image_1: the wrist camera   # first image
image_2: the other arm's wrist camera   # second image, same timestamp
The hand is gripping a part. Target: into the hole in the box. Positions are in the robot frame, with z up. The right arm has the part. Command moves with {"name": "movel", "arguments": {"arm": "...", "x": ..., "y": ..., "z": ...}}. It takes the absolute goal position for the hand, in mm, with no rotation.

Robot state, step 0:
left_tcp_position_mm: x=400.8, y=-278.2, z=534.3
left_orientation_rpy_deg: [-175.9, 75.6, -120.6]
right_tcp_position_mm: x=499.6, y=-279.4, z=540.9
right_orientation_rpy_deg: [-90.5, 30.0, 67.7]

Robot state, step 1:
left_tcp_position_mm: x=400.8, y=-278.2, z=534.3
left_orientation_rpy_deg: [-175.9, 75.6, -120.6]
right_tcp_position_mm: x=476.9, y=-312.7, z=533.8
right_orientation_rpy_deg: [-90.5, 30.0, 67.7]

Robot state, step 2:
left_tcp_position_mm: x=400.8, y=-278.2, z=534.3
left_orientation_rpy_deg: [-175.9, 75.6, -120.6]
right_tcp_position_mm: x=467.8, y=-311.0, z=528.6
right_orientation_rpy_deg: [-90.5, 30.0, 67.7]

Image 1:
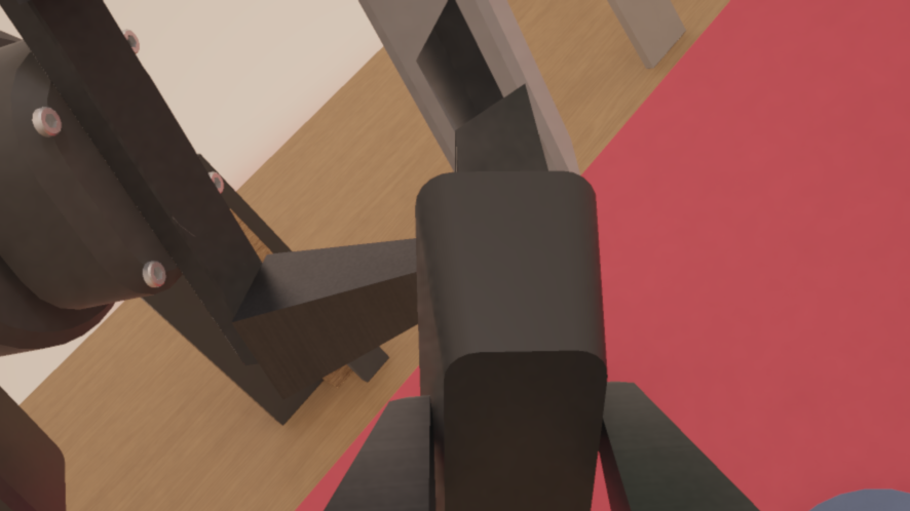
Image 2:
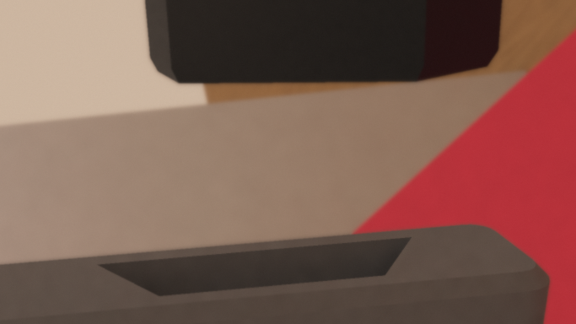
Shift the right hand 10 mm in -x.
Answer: {"name": "movel", "arguments": {"arm": "right", "x": 457.8, "y": -311.0, "z": 528.6}}

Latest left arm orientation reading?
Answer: [-175.9, 75.6, -120.6]
